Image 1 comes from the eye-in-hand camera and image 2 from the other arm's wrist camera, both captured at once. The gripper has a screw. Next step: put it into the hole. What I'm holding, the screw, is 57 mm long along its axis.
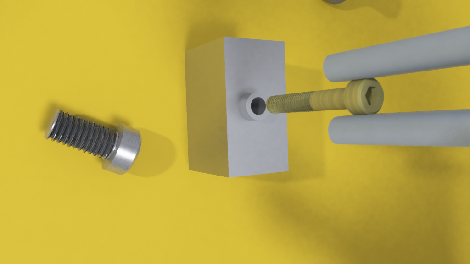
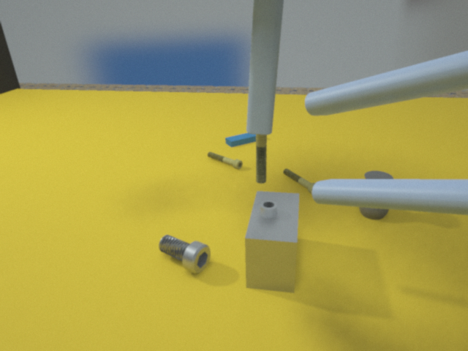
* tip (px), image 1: x=272, y=104
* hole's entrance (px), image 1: x=258, y=106
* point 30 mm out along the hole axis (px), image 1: x=297, y=102
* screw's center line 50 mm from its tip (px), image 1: x=357, y=97
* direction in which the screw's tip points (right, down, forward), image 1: [-0.51, 0.00, 0.86]
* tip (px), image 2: x=261, y=181
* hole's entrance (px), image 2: x=268, y=204
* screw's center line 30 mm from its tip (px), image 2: x=261, y=144
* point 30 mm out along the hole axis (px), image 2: x=269, y=170
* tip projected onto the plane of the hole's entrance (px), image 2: x=261, y=204
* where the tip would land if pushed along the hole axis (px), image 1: x=248, y=106

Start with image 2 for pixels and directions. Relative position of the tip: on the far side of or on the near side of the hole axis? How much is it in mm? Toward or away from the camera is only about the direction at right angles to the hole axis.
0 mm

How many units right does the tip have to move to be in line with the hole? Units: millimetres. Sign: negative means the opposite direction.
+6
